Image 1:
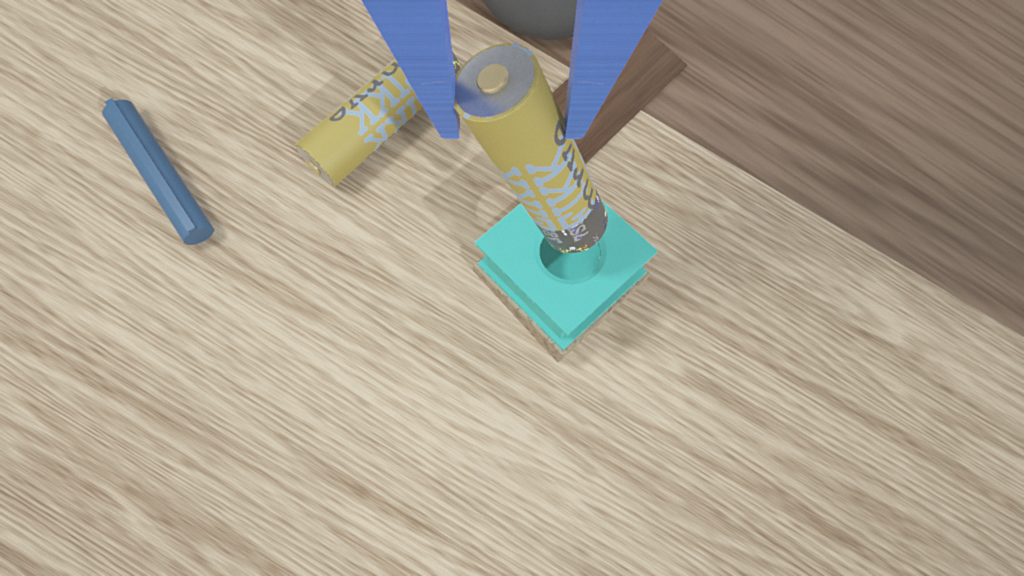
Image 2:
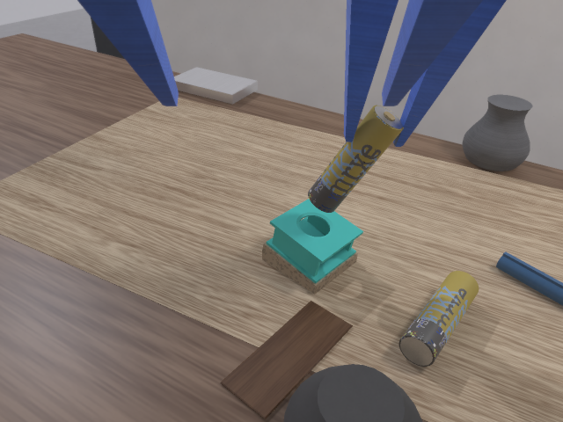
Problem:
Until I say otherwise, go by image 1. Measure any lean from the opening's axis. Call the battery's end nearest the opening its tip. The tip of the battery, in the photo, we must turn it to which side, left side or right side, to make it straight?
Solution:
left

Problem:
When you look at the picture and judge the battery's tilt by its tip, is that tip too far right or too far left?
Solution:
The tip is too far right.

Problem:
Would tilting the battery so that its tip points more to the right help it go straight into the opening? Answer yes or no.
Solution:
no
